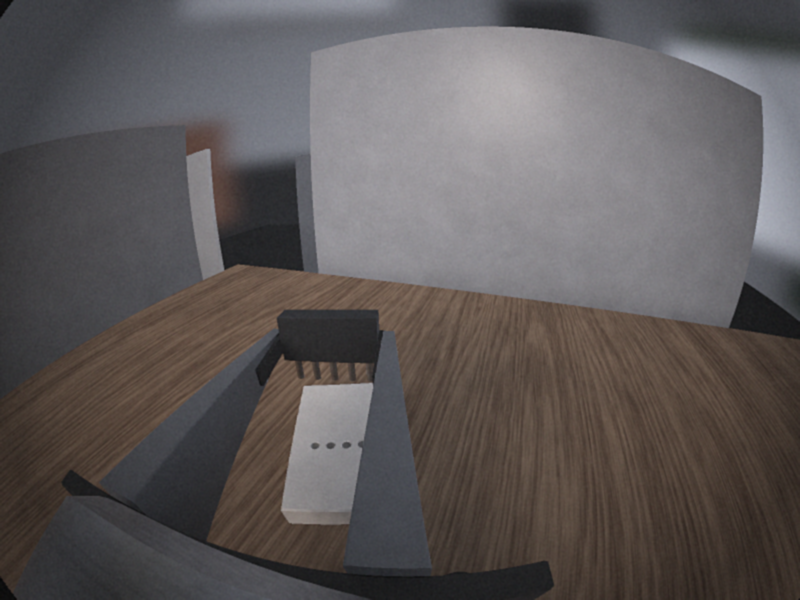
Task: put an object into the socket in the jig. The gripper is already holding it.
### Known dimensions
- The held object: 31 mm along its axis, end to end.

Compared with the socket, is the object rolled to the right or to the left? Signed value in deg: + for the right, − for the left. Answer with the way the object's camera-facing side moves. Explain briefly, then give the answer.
Across its lower end, its midline runs from [298, 376] to [374, 379]
Matched to the socket, that would run from [297, 379] to [374, 376]
So it's rolled about 8° to the left
Answer: -8
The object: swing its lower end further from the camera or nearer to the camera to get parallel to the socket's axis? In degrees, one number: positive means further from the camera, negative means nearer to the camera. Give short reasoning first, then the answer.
Lower end at [335, 378]
30 mm back along its center line: [327, 316]
If it were straight, that would be at [326, 318]
The difference has a component of 2.2 px further from the camera
At about 1.11 px/mm, that's 2.2 / 1.11 = 2.0 mm
Its rear end leans asin(2.0 / 30) = 4° that way, so its lower end points nearer to the camera
Answer: 4
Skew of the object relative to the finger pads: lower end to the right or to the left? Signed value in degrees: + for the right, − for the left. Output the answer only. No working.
0
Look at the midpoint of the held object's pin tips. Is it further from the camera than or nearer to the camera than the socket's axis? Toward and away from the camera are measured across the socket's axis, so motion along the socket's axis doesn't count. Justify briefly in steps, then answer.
Lower end at [335, 378], socket at [346, 444]
Gap along the axis ≈ 37.0 mm
Pushed straight in, it lands at [345, 433]
Its miss has a component of 11.0 px further from the camera
Scale that way ≈ 1.45 px/mm
Offset = 11.0 / 1.45 = 7.6 mm
Answer: Further
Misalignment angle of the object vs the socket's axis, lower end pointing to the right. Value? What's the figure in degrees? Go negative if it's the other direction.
-1
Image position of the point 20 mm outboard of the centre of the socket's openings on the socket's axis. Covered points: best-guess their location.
[340, 417]
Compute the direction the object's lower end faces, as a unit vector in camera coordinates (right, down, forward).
[0.00, 0.94, 0.34]
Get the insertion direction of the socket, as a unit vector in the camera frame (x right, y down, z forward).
[0.00, 0.92, 0.40]
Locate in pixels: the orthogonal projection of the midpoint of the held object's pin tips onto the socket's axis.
[335, 389]
